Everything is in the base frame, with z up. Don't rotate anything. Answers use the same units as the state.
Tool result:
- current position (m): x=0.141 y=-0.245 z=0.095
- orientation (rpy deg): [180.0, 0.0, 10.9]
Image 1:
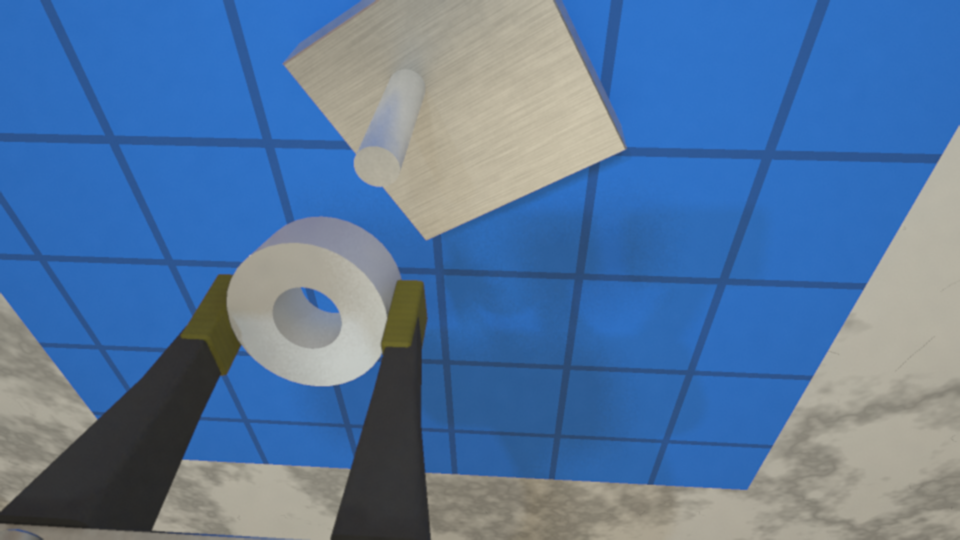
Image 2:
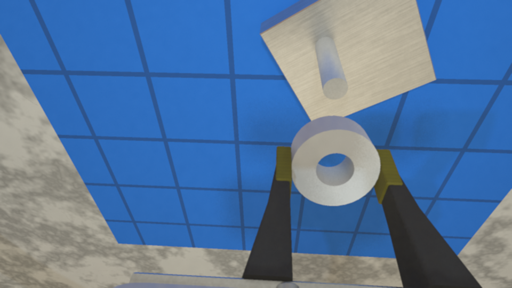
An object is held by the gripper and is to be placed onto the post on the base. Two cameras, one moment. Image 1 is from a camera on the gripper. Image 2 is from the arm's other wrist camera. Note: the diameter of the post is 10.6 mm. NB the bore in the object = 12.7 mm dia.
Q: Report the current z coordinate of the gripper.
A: 0.095
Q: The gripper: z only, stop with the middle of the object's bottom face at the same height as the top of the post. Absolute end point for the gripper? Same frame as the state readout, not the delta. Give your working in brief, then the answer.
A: Now at x=0.141 y=-0.245 z=0.095
Move by x=0.000 y=0.000 z=-0.030
x: 0.141 + 0.000 = 0.141
y: -0.245 + 0.000 = -0.245
z: 0.095 - 0.030 = 0.065
Answer: x=0.141 y=-0.245 z=0.065
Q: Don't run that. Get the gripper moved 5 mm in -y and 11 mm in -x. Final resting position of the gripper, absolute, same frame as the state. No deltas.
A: x=0.130 y=-0.250 z=0.095
